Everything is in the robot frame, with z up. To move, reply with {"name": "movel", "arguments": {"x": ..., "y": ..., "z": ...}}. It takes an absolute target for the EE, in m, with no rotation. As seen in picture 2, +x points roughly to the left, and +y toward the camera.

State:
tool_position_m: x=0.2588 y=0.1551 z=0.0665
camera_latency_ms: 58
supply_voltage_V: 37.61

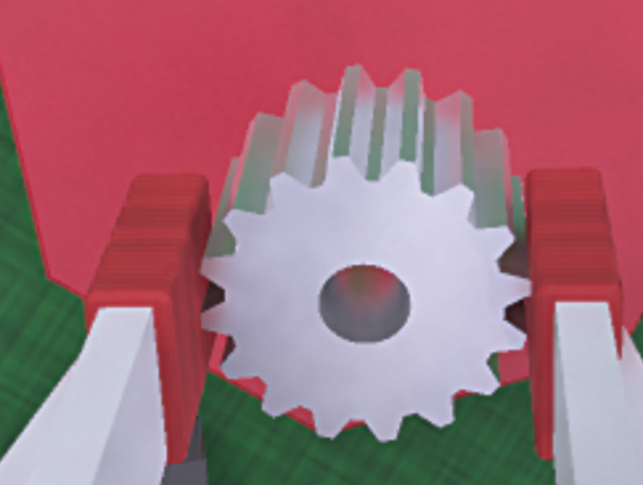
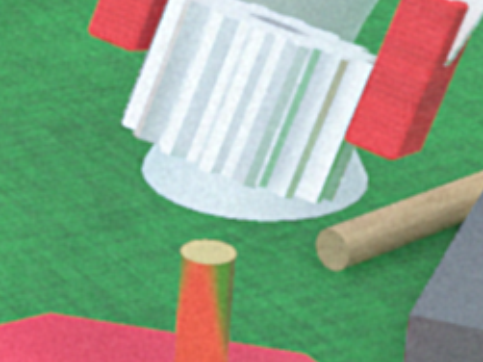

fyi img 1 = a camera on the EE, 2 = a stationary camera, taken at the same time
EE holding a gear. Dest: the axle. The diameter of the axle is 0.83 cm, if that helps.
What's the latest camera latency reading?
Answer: 58 ms

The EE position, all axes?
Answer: x=0.2588 y=0.1551 z=0.0665

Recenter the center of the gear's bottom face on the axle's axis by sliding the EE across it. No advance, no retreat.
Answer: {"name": "movel", "arguments": {"x": 0.2587, "y": 0.1437, "z": 0.0665}}

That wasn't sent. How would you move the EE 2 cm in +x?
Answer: {"name": "movel", "arguments": {"x": 0.2788, "y": 0.1551, "z": 0.0665}}
